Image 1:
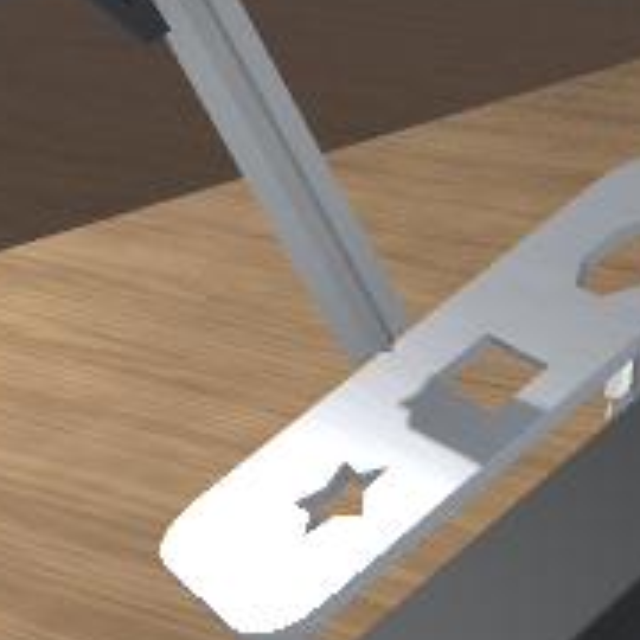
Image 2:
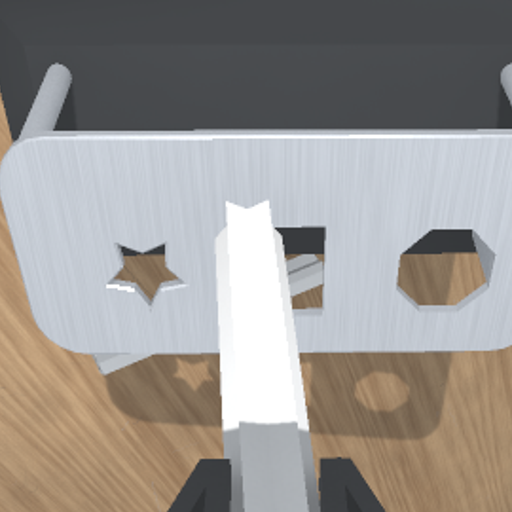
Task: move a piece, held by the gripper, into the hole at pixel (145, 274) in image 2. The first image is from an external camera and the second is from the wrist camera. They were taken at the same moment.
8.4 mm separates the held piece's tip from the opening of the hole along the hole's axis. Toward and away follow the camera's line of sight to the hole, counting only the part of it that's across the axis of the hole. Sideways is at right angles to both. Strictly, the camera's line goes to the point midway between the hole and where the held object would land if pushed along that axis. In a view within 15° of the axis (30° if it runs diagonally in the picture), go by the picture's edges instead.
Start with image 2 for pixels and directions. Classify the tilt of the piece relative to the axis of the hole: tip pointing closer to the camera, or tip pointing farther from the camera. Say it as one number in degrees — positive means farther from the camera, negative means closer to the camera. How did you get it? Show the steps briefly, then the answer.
Tip at (248, 226)
50 mm back along its center line: (265, 411)
If it were straight, that would be at (243, 412)
The difference has a component of 3.8 px closer to the camera
At about 5.43 px/mm, that's 3.8 / 5.43 = 0.7 mm
Its rear end leans asin(0.7 / 50) = 1° that way, so its tip points farther from the camera
Final answer: +1
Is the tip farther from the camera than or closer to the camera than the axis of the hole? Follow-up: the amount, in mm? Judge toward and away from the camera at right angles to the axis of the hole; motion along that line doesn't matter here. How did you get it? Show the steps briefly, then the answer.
Image 2: tip at (248, 226), hole at (145, 274)
Image 1: tip at (376, 342), hole at (338, 496)
Let g be the gap along the axis, d the offset away from image 2's camera, and s the offset to the right in image 2
s ≈ 18.2 mm
In image 2 it looks -12.1 mm out along the axis: 0.55 g + 0.83 d - 0.08 s = -12.1
In image 1 it looks 16.6 mm out along the axis: 0.86 g - 0.51 d = 16.6
Solving: g = 8.4 mm, d = -18.4 mm
Final answer: 18.4 mm closer
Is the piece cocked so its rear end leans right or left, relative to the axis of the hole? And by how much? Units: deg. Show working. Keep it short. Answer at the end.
Tip at (248, 226)
50 mm back along its center line: (265, 411)
If it were straight, that would be at (243, 412)
The difference has a component of 21.0 px right
At about 7.15 px/mm, that's 21.0 / 7.15 = 2.9 mm
Its rear end leans asin(2.9 / 50) = 3° that way, so its tip points left
Final answer: 3° right
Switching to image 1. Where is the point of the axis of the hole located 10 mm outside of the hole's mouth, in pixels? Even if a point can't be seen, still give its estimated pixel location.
(305, 448)
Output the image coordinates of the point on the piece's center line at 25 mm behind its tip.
(306, 213)
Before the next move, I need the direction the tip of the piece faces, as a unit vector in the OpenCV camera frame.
[0.35, 0.82, 0.45]
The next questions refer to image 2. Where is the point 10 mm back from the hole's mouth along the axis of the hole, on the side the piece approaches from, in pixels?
(140, 303)
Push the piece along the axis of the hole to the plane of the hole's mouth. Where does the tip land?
(248, 202)
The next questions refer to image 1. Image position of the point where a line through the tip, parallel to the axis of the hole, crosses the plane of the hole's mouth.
(401, 381)
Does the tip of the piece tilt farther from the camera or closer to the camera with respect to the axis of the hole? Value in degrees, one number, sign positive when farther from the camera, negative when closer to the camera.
-1
